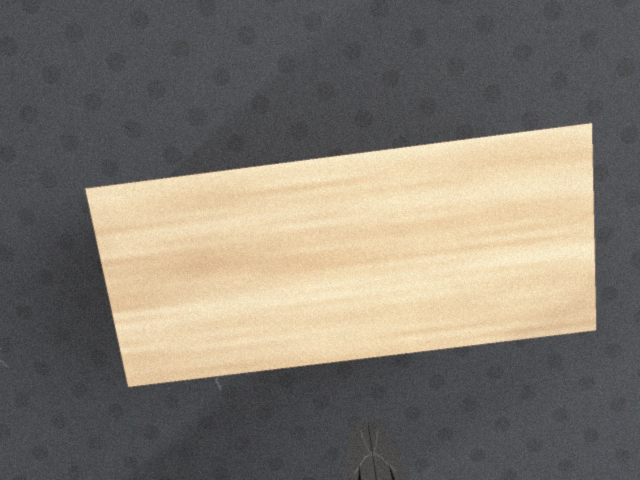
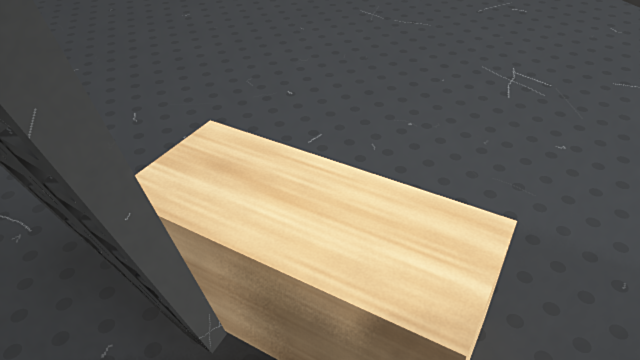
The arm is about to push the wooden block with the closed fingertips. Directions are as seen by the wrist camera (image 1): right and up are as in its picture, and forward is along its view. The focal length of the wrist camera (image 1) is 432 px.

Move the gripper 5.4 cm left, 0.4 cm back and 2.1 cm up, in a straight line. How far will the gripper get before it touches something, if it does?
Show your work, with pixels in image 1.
Path of the gripper's tip: (367, 427) to (157, 350)
Height above the table: 4.3 cm to 4.3 cm
After 4.0 cm, a finger hits the wooden block at (208, 368).
Answer: About 4.0 cm
